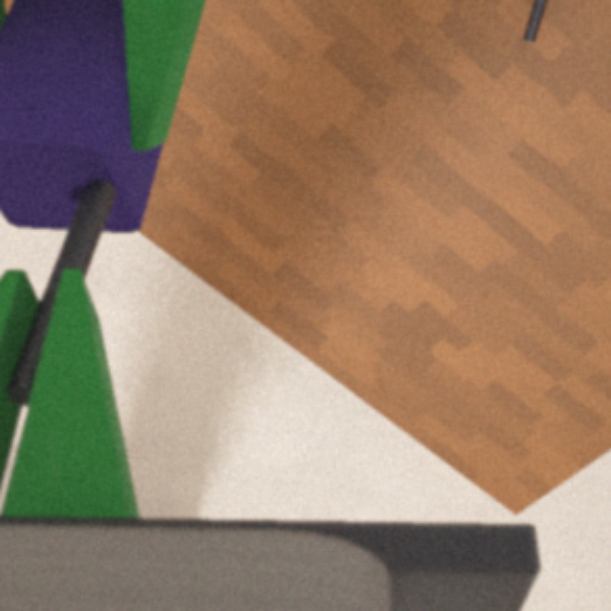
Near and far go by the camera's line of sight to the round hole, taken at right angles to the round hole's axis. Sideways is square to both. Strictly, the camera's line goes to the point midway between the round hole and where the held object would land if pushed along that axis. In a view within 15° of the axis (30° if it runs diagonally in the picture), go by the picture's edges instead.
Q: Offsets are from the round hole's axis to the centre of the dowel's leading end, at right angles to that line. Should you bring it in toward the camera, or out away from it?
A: Out away from it
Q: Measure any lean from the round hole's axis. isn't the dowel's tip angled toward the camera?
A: no
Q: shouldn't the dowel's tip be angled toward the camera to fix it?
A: yes
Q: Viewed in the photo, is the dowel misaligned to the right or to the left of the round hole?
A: Right
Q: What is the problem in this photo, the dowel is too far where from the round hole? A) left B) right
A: B
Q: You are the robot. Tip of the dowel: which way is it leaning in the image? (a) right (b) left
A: a
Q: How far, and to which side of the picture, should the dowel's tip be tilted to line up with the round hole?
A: 3° to the left
